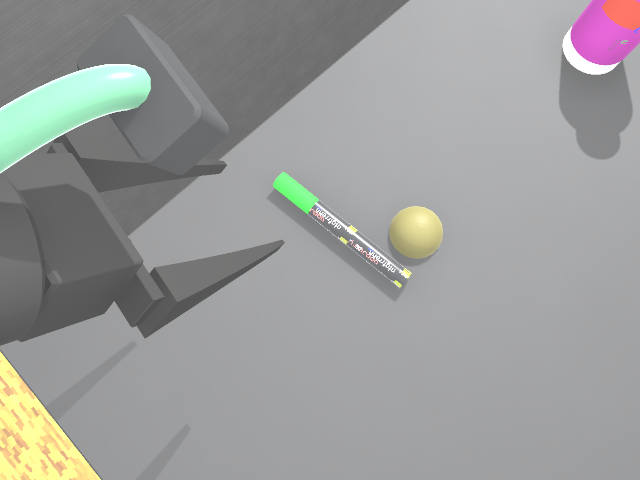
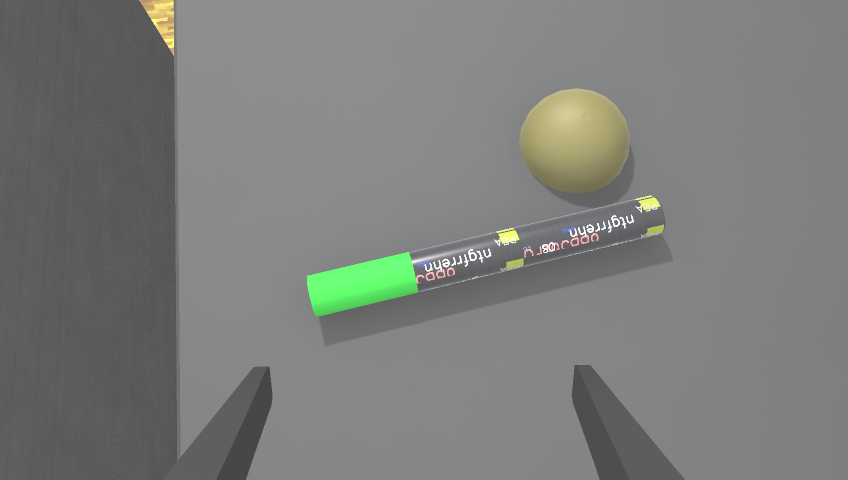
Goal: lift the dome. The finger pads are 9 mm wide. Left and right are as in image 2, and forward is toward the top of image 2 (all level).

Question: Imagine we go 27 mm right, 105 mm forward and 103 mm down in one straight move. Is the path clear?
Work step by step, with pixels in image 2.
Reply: Path of the gripper's tip: (422, 381) to (486, 149)
Height above the table: 113 mm to 10 mm
After 140 mm, a finger hits the dome at (567, 150).
Answer: No.
